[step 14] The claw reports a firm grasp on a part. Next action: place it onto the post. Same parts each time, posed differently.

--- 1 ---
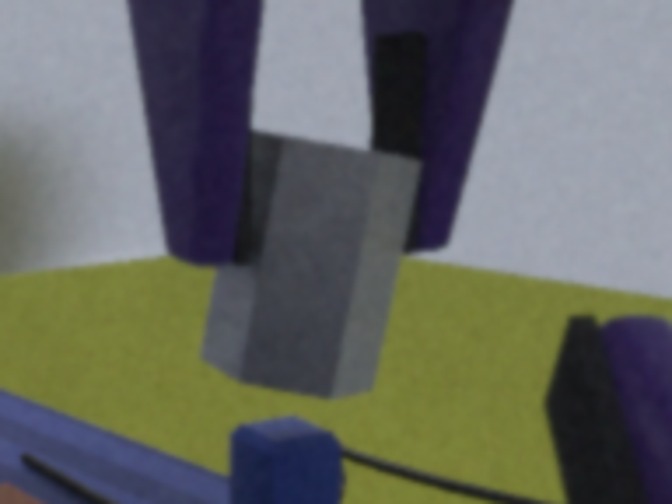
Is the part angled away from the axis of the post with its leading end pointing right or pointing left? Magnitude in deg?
left, 9.6 degrees
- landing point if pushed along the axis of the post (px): [284, 427]

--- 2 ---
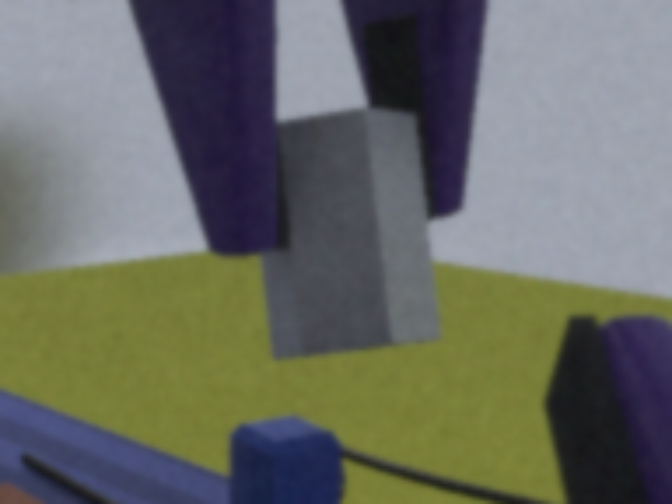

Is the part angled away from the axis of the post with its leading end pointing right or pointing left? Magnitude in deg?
right, 8.5 degrees
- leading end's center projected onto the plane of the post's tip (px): [353, 414]

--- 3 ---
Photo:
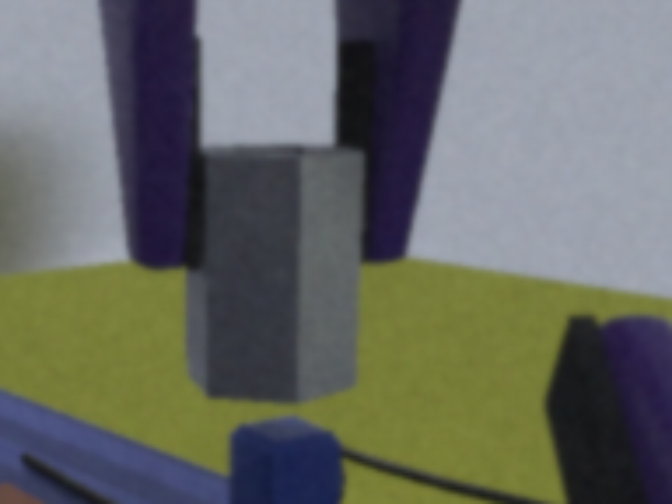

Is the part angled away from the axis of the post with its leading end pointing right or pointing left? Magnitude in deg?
right, 0.3 degrees
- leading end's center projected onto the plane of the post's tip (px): [269, 424]

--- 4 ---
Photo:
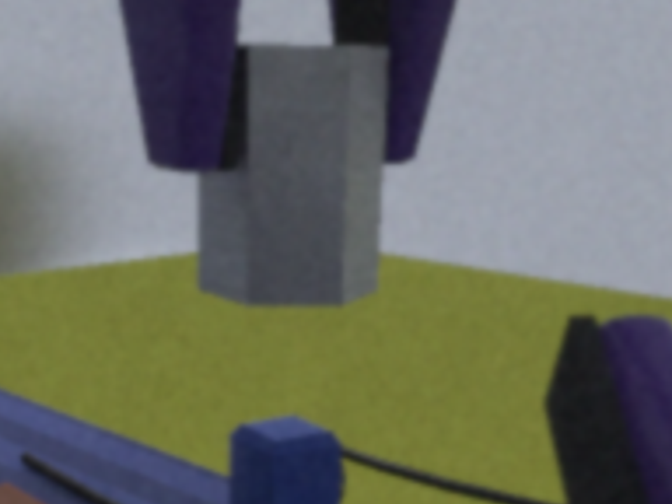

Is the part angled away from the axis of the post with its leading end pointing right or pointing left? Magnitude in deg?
0.0 degrees
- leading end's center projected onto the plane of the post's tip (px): [285, 427]

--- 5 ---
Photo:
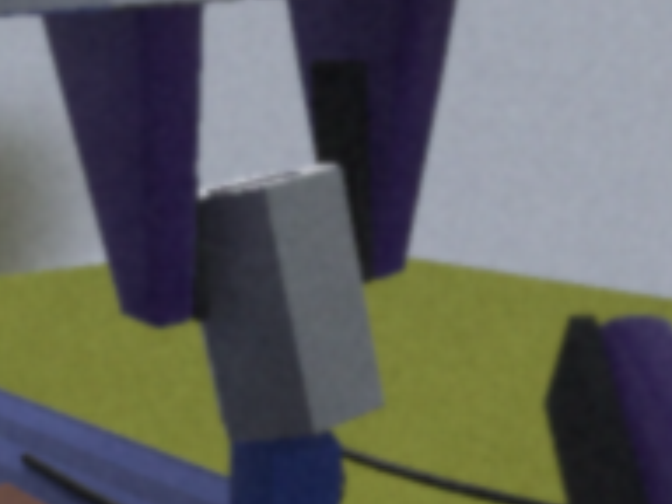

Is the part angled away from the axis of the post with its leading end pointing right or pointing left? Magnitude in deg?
right, 12.6 degrees
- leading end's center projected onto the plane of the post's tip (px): [299, 435]

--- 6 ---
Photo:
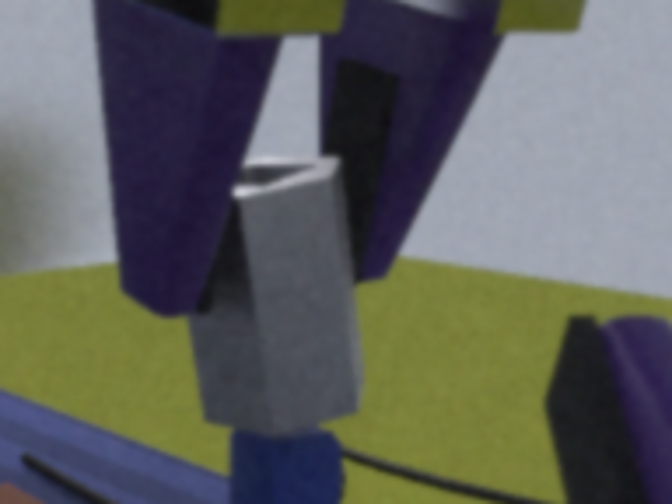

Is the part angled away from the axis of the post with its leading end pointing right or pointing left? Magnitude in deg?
right, 8.6 degrees
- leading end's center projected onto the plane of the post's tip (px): [285, 427]

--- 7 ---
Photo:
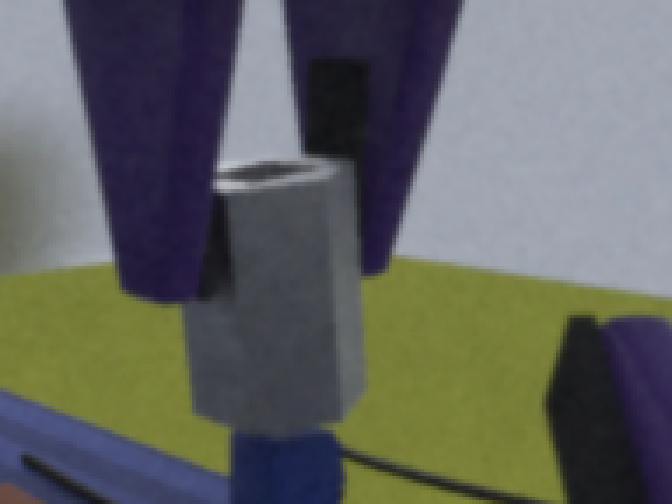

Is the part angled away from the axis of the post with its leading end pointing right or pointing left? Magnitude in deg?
right, 5.8 degrees
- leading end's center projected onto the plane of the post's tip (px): [280, 432]

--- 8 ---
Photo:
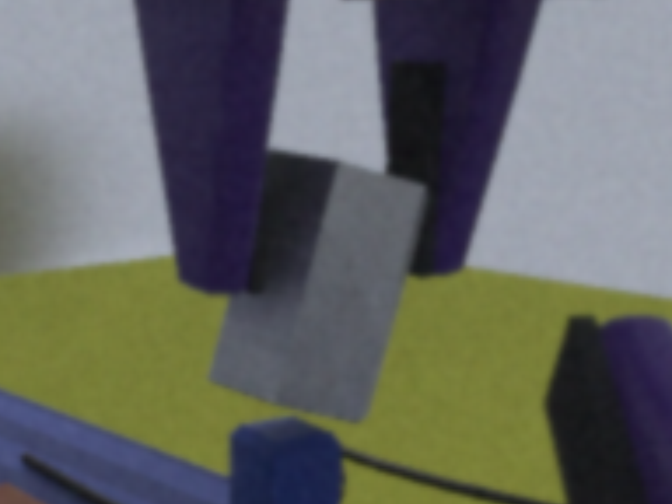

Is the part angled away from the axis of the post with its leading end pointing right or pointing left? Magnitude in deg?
left, 13.8 degrees
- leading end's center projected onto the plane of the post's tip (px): [288, 430]
